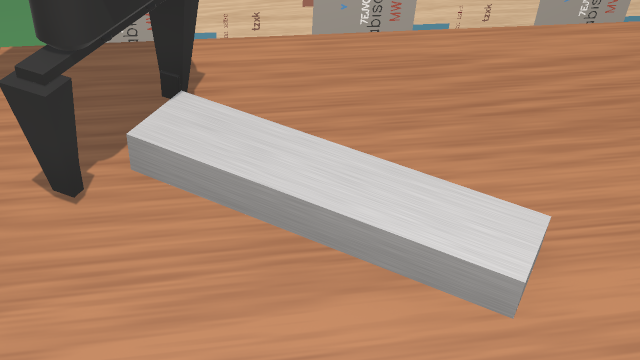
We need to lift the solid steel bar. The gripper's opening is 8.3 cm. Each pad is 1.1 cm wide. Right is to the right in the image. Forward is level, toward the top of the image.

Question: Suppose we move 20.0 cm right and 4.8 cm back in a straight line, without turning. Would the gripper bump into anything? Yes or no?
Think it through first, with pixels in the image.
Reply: Path of the gripper's tip: [126, 139] to [542, 220]
Height above the table: 0.4 cm to 0.4 cm
After 11.8 cm, a finger hits the solid steel bar at [335, 214].
Answer: Yes
